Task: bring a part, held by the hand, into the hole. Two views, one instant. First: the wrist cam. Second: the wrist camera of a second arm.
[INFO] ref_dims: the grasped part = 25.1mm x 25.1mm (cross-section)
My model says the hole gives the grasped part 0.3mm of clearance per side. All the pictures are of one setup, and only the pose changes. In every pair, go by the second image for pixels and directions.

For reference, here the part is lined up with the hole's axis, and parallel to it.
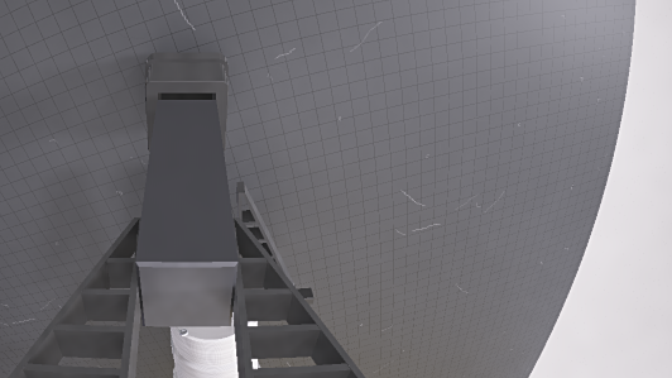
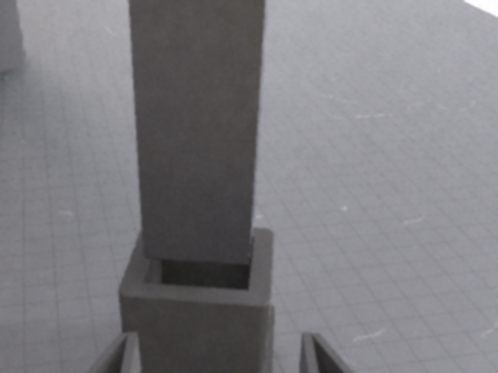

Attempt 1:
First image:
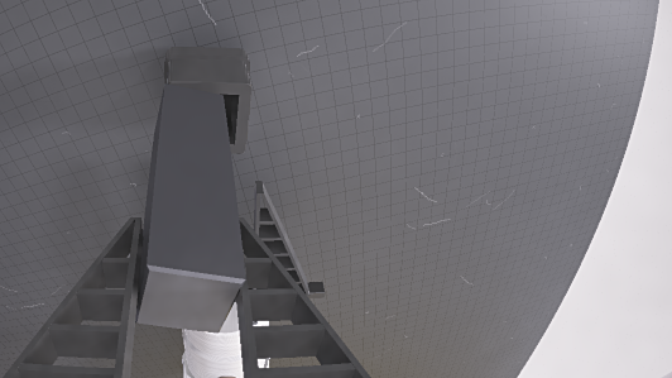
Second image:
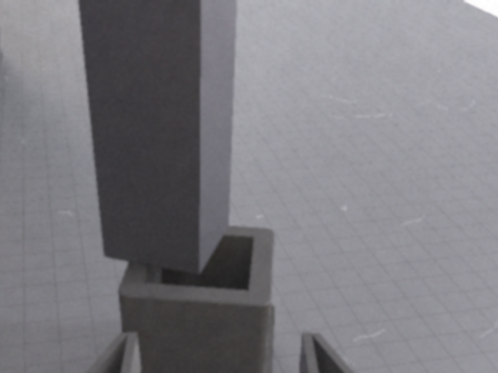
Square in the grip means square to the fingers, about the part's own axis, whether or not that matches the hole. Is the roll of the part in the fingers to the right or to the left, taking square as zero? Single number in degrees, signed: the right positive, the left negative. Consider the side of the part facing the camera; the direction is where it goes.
-12
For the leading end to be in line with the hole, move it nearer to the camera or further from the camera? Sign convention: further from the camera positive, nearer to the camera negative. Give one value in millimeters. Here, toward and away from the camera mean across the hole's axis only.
-5.1
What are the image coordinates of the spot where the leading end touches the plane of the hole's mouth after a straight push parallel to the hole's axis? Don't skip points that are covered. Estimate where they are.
(168, 248)

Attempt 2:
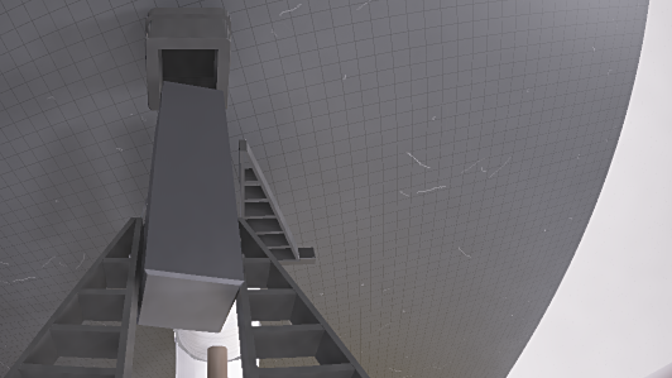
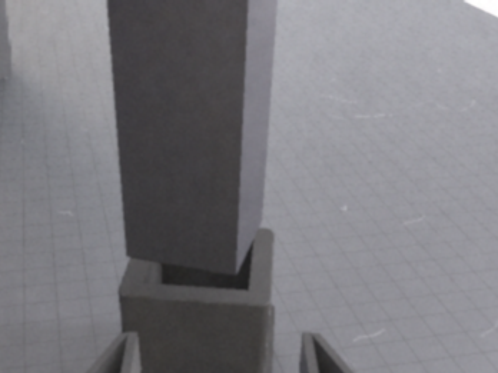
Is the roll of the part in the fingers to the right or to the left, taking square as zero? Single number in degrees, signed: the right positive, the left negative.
-10
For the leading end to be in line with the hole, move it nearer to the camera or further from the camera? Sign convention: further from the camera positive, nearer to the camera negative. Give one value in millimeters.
10.9
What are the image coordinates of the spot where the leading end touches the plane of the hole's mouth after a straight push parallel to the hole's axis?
(197, 282)

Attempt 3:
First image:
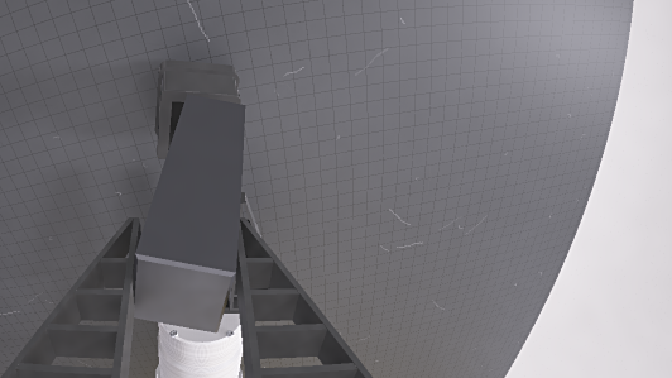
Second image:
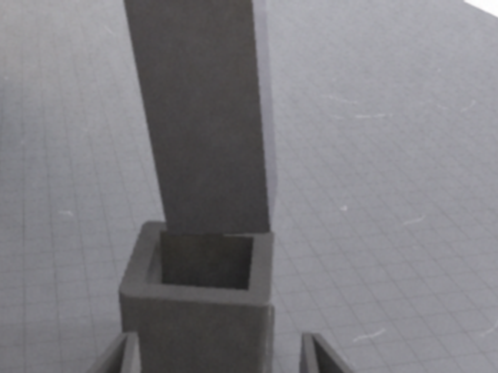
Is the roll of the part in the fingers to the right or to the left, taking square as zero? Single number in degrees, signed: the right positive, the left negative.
-8
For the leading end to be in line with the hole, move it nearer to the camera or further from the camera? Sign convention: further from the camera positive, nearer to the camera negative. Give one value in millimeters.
-7.2
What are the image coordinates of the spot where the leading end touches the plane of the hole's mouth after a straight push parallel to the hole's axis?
(224, 244)

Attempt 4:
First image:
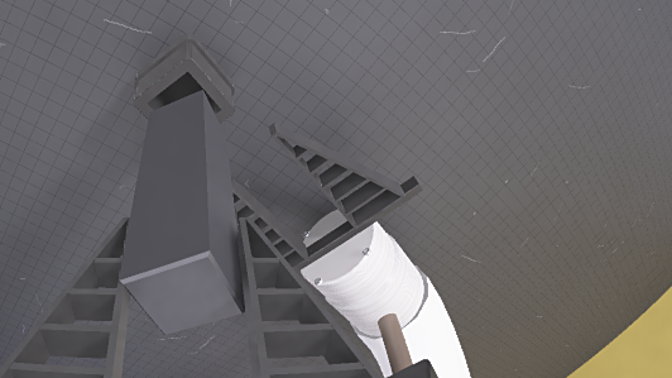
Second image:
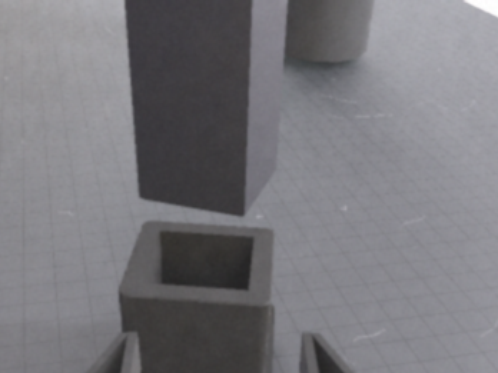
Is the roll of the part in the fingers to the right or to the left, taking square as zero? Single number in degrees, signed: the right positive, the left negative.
25
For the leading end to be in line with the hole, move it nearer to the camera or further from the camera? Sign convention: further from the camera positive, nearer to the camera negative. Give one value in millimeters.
0.9
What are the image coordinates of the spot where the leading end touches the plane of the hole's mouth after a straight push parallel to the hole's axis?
(209, 260)
